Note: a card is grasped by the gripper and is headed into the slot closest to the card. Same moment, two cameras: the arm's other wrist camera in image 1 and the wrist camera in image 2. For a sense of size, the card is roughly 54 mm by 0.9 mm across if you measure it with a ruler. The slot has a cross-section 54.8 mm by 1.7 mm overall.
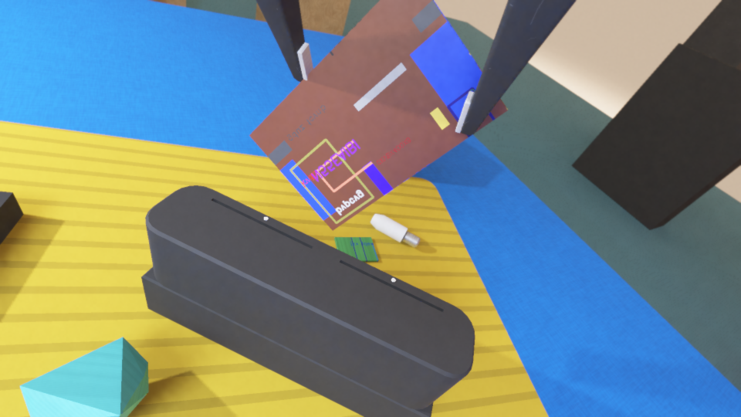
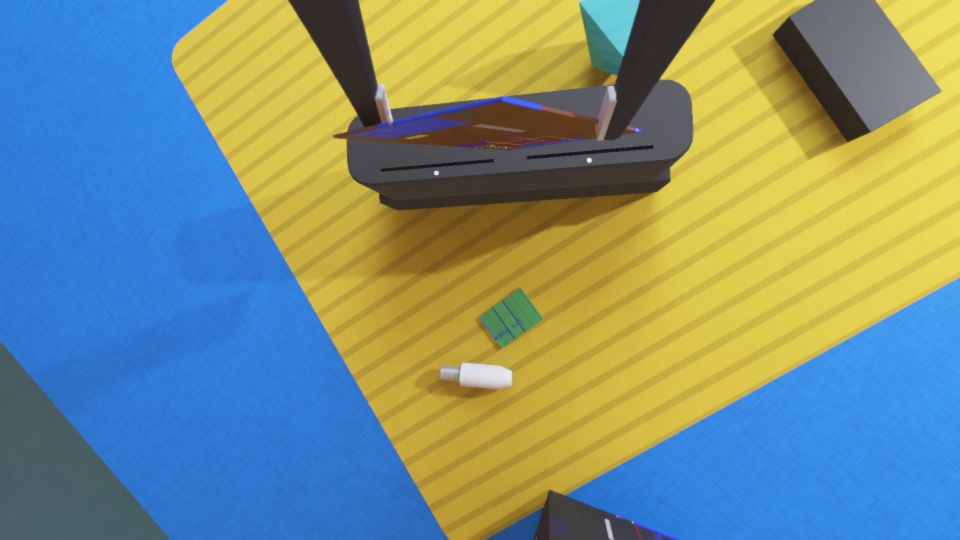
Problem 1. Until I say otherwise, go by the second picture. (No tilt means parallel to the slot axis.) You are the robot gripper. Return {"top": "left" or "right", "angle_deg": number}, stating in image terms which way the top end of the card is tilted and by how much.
{"top": "left", "angle_deg": 24}

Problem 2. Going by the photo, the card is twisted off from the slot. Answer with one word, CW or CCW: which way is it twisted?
CW

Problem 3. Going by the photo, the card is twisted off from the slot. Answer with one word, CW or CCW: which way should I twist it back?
CCW

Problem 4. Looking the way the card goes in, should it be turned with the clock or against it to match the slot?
Against it

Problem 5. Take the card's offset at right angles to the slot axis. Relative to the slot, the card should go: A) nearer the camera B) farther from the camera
B

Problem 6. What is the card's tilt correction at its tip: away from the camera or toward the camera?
The tip needs 18° toward the camera.

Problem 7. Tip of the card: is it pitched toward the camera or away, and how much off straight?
Away, 18°

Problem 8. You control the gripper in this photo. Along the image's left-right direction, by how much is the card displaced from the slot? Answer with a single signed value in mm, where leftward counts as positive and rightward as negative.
+9 mm

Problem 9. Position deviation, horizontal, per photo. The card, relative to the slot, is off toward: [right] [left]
Left
